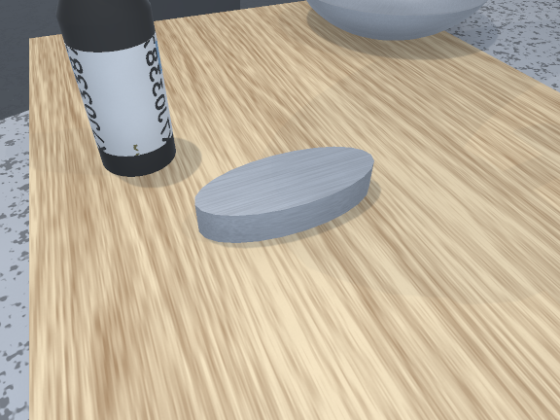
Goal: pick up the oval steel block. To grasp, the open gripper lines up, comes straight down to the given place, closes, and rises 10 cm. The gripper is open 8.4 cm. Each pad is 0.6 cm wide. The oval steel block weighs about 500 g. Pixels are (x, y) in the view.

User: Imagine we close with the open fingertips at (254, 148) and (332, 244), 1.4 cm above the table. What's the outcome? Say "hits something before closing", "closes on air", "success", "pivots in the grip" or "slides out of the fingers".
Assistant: success
